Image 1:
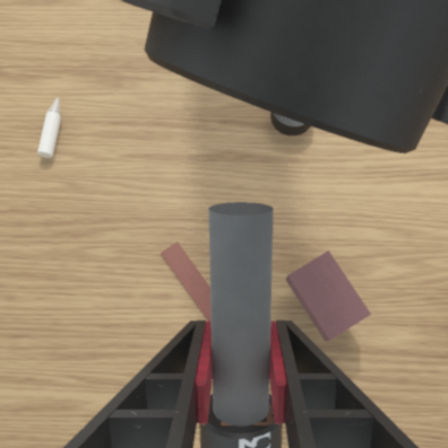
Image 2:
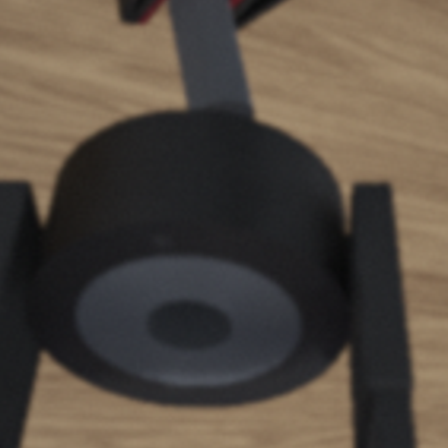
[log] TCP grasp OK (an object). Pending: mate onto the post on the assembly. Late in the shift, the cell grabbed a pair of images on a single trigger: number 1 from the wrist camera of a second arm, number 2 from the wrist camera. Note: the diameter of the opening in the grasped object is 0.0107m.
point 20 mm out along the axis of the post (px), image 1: (240, 61)
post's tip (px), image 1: (240, 208)
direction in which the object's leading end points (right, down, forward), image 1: [-0.32, 0.86, 0.40]
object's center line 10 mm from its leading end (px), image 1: (306, 29)
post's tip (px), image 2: (222, 119)
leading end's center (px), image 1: (280, 104)
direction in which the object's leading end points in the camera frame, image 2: [0.03, -0.68, 0.73]
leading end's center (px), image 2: (199, 210)
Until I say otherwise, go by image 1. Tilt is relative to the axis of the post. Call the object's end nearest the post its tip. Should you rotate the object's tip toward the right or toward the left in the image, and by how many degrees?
Toward the right, 18.8°
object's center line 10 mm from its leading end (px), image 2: (193, 269)
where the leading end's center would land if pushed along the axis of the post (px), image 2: (182, 121)
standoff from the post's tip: 14.6 mm
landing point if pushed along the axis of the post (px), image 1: (277, 205)
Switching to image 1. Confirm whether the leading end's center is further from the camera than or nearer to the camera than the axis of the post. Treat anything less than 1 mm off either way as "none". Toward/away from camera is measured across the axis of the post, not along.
further
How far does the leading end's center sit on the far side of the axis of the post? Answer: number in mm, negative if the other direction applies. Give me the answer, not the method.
2.3
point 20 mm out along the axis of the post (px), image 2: (249, 242)
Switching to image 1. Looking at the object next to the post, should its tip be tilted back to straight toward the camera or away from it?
Its tip should be tilted back toward the camera.
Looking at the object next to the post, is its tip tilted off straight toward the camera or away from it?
Its tip is tilted off away from the camera.
